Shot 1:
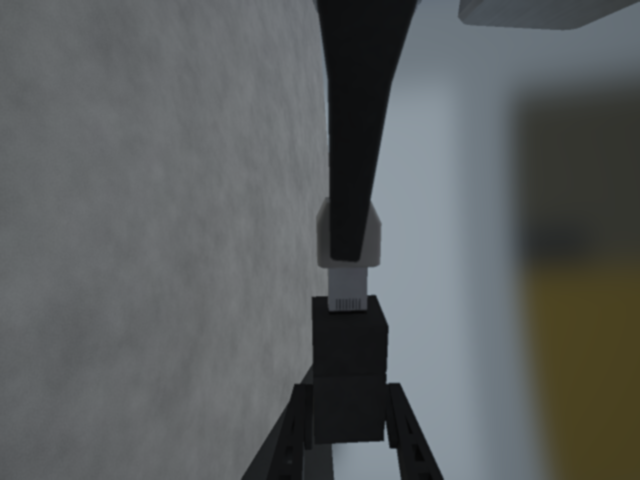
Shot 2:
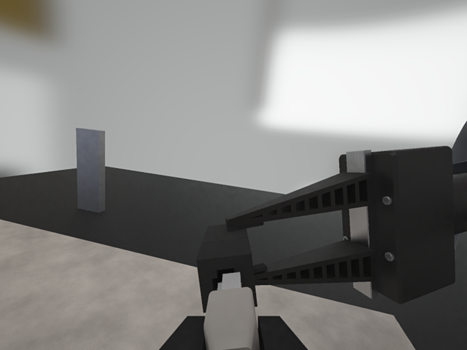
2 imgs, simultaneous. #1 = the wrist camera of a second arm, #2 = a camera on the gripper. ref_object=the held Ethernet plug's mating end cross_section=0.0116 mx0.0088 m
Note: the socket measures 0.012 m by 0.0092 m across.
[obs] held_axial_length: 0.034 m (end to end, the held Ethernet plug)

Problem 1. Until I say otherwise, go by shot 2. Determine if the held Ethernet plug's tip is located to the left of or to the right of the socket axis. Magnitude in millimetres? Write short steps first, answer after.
Tip at x=233, y=287, socket at x=227, y=283
Gap along the axis ≈ 2.3 mm
Pushed straight in, it lands at x=233, y=283
Its miss has a component of 6.0 px right
Scale that way ≈ 2.51 px/mm
Offset = 6.0 / 2.51 = 2.4 mm
Answer: 2.4 mm right
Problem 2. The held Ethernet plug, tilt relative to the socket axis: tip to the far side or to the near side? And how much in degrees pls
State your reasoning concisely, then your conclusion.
Tip at x=233, y=287
20 mm back along its center line: x=233, y=327
If it were straight, that would be at x=233, y=327
The difference has a component of 0.0 px to the far side
At about 3.23 px/mm, that's 0.0 / 3.23 = 0.0 mm
Its back end leans asin(0.0 / 20) = 0° that way
Answer: 0°
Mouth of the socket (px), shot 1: x=347, y=309
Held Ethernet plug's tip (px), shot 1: x=346, y=305
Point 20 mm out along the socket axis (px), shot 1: x=347, y=249
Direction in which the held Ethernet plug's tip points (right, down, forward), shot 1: [0.01, 0.96, 0.28]
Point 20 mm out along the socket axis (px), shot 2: x=225, y=321
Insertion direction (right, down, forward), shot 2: [-0.01, -0.07, 1.00]
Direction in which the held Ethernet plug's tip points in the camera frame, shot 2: [-0.01, -0.07, 1.00]
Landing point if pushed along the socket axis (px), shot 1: x=346, y=312
